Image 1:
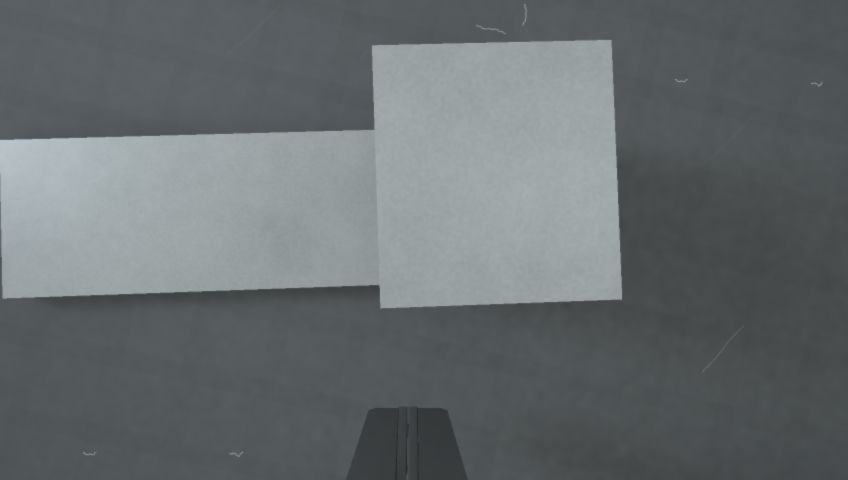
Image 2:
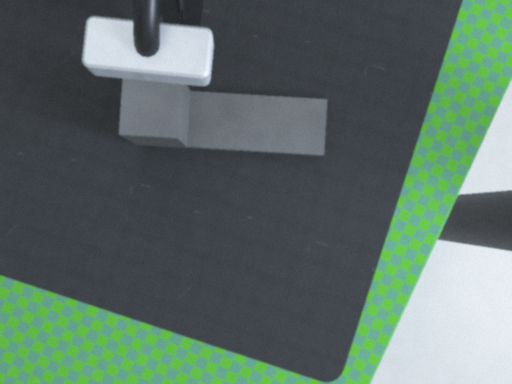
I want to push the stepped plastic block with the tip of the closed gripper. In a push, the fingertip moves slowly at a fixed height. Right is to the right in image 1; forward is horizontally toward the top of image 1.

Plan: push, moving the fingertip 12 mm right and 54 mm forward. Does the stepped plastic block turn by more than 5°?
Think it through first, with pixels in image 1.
The push goes from (407, 419) to (455, 199).
In image 1, it goes mostly up.
The center of mass is at (391, 200).
The push's line passes right of the center of mass.
Pushing up, right of the center of mass, turns it counterclockwise.
Answer: Yes.
